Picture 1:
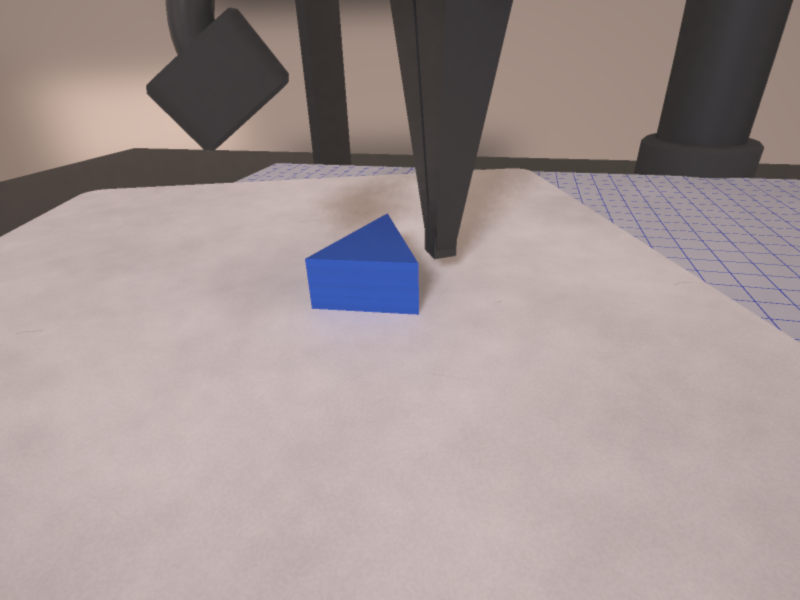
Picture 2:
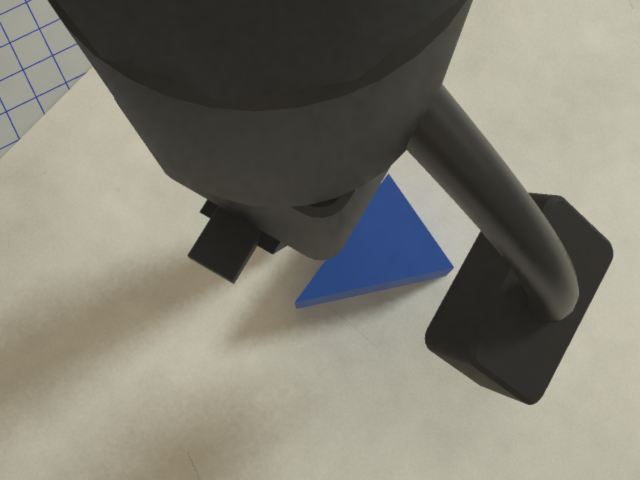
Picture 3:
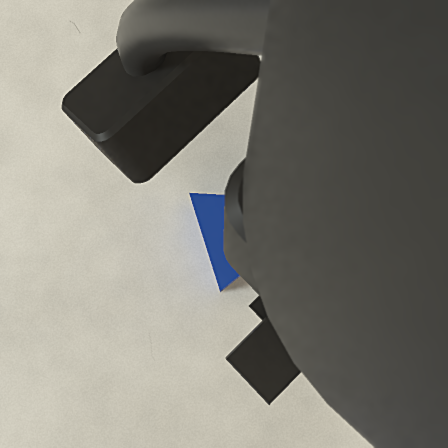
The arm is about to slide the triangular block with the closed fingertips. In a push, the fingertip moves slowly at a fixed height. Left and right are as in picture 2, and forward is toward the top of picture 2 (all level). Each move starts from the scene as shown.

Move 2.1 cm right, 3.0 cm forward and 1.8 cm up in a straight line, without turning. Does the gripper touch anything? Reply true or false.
false

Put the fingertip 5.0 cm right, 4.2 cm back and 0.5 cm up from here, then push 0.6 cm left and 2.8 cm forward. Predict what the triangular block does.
It slides, and turns counterclockwise by about 30° (seen from above).

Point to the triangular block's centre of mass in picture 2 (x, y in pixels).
(377, 252)

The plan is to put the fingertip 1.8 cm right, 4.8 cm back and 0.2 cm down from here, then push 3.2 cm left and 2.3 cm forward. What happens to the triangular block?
It slides, and turns clockwise by about 25° (seen from above).

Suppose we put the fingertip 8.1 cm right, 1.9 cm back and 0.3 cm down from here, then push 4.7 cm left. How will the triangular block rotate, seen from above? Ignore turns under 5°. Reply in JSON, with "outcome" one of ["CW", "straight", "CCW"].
{"outcome": "CW"}

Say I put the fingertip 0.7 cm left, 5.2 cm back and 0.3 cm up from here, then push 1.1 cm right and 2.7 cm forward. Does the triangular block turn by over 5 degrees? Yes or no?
Yes

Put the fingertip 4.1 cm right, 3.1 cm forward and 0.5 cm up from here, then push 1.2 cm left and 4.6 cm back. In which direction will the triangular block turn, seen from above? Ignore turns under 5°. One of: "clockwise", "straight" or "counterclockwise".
counterclockwise

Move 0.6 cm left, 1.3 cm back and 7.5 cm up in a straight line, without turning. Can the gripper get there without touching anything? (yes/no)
yes

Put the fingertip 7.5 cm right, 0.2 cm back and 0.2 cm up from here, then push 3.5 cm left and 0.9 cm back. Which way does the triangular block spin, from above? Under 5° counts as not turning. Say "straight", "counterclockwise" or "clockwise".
straight

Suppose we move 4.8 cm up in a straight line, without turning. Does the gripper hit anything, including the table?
No.
